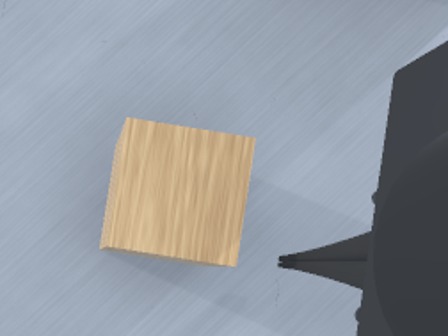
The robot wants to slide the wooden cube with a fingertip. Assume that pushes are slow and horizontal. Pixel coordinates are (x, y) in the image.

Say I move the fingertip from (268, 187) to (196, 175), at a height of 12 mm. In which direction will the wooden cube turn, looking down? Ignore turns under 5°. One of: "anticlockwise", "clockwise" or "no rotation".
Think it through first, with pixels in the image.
In the image, it goes mostly left.
The center of mass is at (169, 199). Projected to the push's height, it's at (163, 203).
The push's line passes above the center of mass.
Pushing left, above the center of mass, turns it counterclockwise.
Answer: anticlockwise
